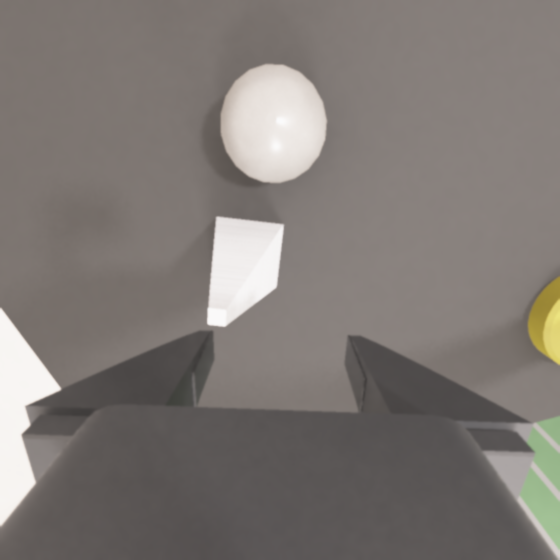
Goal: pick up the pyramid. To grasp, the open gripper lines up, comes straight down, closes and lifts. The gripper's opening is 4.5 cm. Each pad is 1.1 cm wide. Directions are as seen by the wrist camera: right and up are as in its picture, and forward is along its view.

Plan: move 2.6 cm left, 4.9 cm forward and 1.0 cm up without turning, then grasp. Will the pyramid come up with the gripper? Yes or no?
Yes

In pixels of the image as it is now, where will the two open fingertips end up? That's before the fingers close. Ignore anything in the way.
(182, 304) and (272, 307)

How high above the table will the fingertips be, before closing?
10.3 cm

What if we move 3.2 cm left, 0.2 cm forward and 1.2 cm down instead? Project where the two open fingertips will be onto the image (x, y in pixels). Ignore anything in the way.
(123, 377) and (252, 382)

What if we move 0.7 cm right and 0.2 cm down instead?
(235, 349) and (366, 354)

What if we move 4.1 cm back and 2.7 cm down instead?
(172, 514) and (386, 522)

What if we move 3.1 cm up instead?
(213, 253) and (345, 258)

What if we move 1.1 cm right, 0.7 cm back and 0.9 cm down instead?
(242, 379) and (383, 384)

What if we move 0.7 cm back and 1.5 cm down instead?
(209, 396) and (350, 401)

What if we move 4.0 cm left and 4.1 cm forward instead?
(148, 326) and (242, 330)
